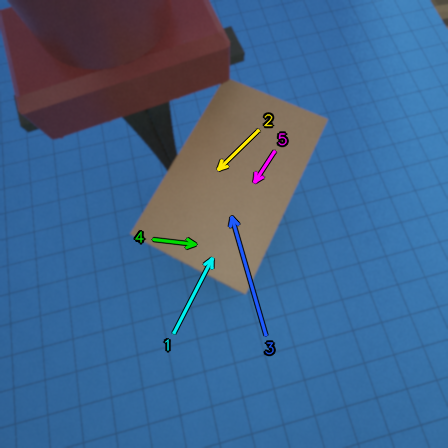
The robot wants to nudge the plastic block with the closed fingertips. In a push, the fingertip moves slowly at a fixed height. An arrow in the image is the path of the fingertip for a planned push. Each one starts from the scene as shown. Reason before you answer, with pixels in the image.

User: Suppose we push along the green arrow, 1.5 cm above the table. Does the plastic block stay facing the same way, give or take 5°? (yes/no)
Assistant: Center of mass: (232, 204)
Path: (153, 239) to (195, 244)
Looking along the push, its line passes 2.6 cm right of the center of mass.
Pushing on the right turns it counterclockwise.
Answer: no

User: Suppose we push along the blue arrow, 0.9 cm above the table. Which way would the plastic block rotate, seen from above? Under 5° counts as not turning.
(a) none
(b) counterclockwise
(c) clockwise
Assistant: Center of mass: (232, 204)
Path: (265, 335) to (232, 217)
The line of the push goes through the center of mass.
The fingertip meets that side 48° from head-on, so it slides along it, and the force ends up left of the center of mass.
That turns it clockwise.
Answer: c

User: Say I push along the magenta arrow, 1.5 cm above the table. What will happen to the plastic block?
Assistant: Center of mass: (232, 204)
Path: (274, 151) to (254, 181)
The line of the push goes through the center of mass.
That leaves almost no lever to turn it.
Answer: It slides along with almost no turn.
